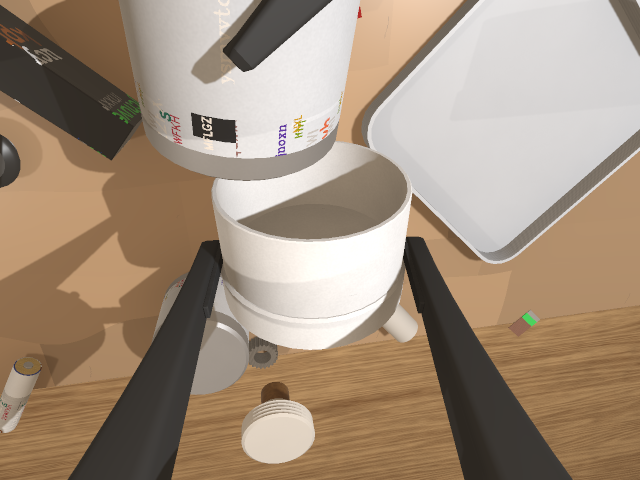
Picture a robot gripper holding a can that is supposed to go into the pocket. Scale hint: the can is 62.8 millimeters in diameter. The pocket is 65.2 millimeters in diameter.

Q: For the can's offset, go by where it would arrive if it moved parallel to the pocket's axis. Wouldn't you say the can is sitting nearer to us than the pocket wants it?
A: No

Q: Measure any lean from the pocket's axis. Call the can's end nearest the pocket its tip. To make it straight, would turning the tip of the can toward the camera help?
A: Yes

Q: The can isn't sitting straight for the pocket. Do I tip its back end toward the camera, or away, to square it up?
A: Away

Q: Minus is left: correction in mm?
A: 21.7 mm

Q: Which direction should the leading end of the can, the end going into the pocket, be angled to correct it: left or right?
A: right

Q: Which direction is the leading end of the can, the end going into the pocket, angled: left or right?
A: left

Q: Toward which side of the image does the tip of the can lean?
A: Left
